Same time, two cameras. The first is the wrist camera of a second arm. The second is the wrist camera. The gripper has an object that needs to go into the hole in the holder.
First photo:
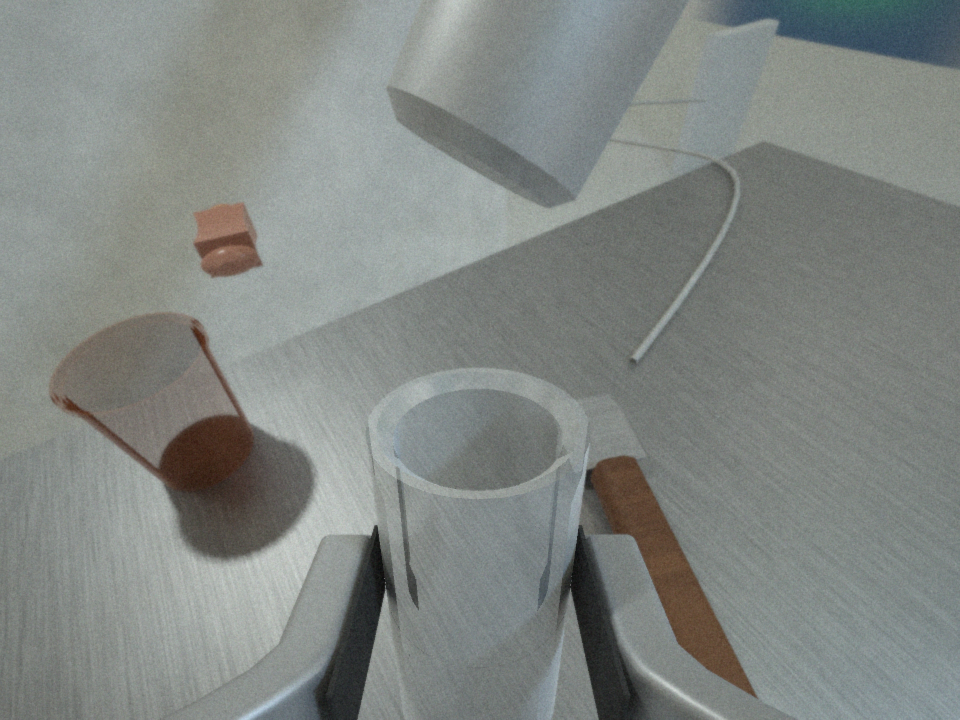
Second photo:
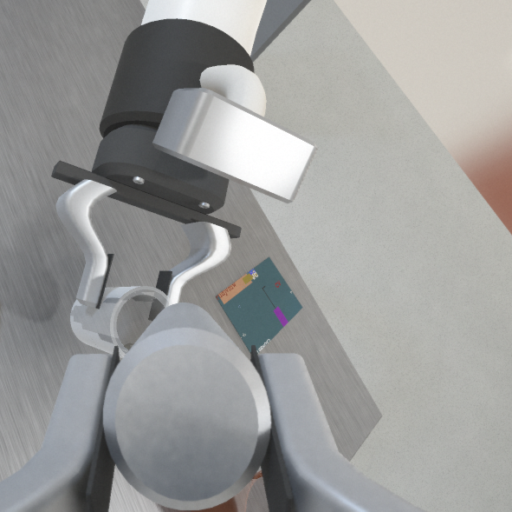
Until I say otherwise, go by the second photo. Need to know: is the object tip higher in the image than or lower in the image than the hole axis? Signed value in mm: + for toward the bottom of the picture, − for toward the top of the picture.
+2.2

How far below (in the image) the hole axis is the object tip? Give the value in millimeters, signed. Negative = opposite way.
+2.2

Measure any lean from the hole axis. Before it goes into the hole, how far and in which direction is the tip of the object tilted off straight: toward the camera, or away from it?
28.8° away from the camera

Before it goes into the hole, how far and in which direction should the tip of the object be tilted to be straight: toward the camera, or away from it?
28.8° toward the camera
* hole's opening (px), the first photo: (478, 419)
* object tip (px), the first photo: (474, 165)
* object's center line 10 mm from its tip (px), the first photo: (520, 73)
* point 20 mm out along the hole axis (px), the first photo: (478, 276)
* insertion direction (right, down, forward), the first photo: [0.00, 0.89, 0.46]
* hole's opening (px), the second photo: (145, 324)
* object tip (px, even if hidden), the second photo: (184, 337)
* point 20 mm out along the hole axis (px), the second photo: (168, 327)
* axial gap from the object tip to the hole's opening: 31.8 mm
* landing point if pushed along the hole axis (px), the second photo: (144, 329)
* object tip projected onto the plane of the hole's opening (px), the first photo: (475, 410)
